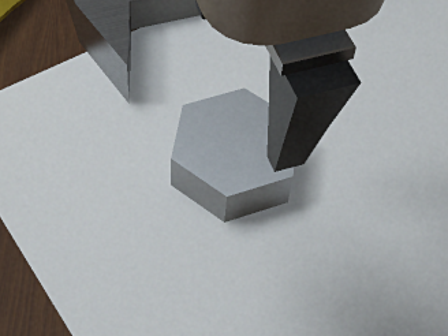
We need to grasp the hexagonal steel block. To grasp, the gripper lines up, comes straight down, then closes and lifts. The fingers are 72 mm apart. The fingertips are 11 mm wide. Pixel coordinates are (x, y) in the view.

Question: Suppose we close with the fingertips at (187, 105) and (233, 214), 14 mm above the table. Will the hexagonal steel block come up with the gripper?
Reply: Yes.
